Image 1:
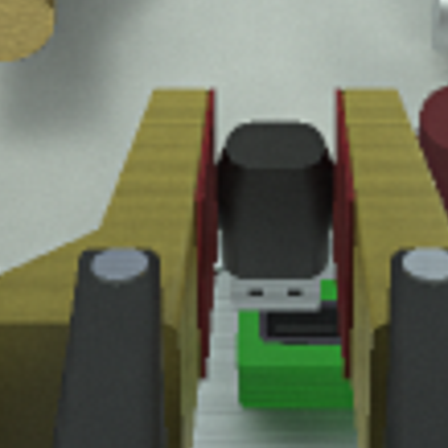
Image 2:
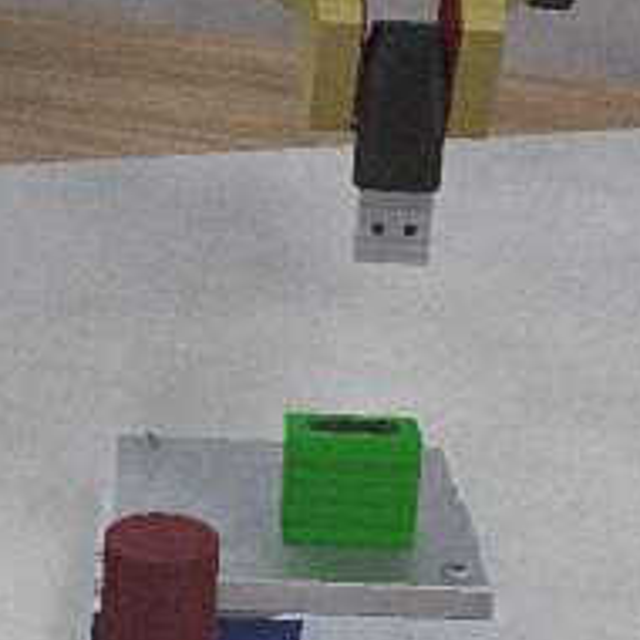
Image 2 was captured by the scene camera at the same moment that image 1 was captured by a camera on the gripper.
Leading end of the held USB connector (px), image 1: (275, 296)
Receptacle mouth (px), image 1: (305, 321)
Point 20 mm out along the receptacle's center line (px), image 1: (308, 265)
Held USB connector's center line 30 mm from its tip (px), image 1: (275, 181)
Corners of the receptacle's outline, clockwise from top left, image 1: (266, 306), (344, 306), (345, 337), (265, 337)
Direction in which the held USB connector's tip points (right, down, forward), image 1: [0.00, 0.68, 0.73]
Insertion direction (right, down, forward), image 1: [0.00, 0.66, 0.75]
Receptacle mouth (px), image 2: (353, 426)
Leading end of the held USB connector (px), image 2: (390, 261)
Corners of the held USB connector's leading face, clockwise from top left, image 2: (352, 256), (425, 259), (428, 266), (354, 262)
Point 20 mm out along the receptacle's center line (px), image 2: (361, 306)
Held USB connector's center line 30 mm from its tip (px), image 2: (404, 74)
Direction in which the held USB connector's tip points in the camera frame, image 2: [-0.07, 0.93, 0.37]
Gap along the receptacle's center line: 0.0259 m
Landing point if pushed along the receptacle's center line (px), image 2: (379, 415)
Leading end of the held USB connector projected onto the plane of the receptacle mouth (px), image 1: (275, 368)
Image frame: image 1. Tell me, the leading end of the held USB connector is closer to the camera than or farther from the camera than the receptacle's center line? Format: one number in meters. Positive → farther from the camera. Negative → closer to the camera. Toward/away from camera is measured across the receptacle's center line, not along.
-0.0076
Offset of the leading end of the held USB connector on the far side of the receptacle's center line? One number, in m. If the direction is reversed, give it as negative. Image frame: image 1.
-0.0076
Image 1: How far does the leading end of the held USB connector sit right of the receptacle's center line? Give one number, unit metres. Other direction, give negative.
-0.0046
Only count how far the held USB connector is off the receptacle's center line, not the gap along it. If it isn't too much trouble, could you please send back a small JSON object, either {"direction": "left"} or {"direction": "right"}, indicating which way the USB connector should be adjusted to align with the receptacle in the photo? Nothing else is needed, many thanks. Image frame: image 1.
{"direction": "right"}
